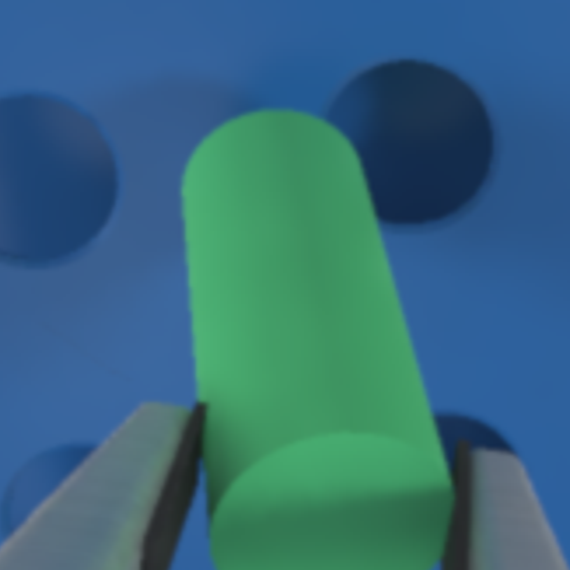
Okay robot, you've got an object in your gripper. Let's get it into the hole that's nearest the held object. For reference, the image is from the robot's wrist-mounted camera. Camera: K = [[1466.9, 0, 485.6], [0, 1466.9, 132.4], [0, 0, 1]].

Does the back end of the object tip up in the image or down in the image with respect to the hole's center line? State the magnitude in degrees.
down, 16°
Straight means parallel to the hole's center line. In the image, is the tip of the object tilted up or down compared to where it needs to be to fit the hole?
up
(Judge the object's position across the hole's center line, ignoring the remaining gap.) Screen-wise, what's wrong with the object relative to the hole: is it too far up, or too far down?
It's too far down on the screen.
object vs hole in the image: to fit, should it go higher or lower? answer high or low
high
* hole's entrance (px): [407, 145]
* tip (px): [273, 188]
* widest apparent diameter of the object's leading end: 180 px
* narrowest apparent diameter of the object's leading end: 151 px
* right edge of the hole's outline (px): [493, 145]
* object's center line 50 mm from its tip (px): [316, 428]
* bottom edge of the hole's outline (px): [408, 227]
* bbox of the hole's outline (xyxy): [321, 61, 493, 227]
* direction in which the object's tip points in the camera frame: [-0.22, -0.48, 0.85]
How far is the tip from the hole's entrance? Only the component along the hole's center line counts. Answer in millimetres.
Hard to tell when looking along the axis: probably 6 to 28 mm. A side view would help.
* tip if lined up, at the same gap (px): [403, 174]
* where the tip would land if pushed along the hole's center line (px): [287, 158]
